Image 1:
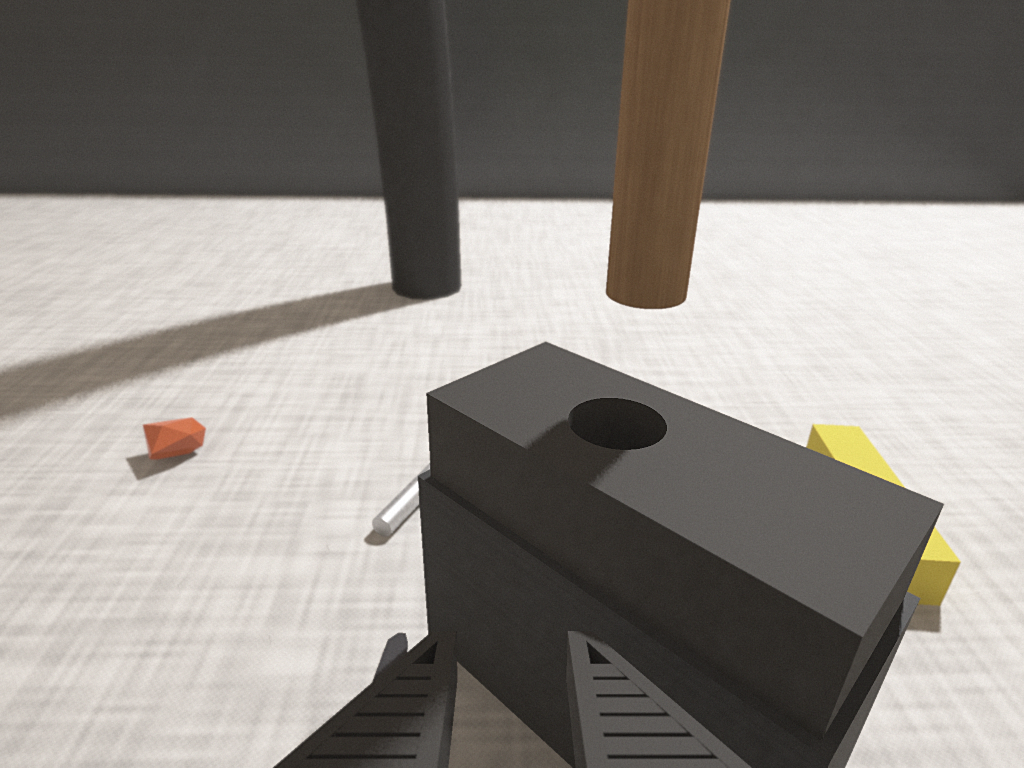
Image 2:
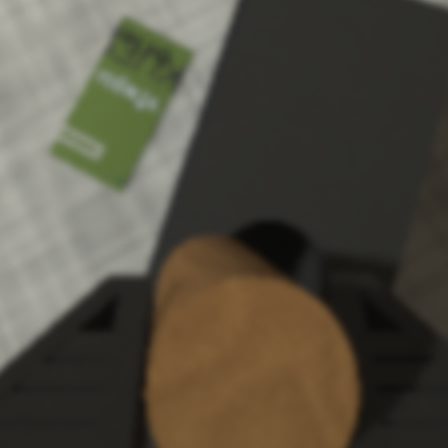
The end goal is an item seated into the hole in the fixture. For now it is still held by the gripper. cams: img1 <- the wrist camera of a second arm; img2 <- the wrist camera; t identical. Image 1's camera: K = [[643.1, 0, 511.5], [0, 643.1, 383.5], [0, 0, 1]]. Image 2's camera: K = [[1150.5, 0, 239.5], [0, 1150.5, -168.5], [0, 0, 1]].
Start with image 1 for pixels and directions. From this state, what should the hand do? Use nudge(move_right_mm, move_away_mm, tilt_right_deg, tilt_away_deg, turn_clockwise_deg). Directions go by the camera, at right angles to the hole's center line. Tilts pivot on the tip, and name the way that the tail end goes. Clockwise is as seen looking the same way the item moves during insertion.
nudge(-3.0, -10.8, 1, 2, 0)
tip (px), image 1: (645, 293)
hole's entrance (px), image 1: (617, 422)
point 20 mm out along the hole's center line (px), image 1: (626, 341)
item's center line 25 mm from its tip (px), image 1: (658, 176)
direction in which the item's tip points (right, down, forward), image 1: [0.00, 0.87, 0.50]
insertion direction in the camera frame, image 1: [-0.02, 0.88, 0.48]
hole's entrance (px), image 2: (269, 281)
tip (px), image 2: (210, 291)
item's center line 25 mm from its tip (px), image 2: (216, 305)
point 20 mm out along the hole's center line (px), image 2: (275, 290)
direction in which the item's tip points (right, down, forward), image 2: [-0.06, 0.30, 0.95]
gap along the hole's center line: 27.0 mm
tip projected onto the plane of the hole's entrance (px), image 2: (210, 280)
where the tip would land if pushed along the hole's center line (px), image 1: (632, 400)
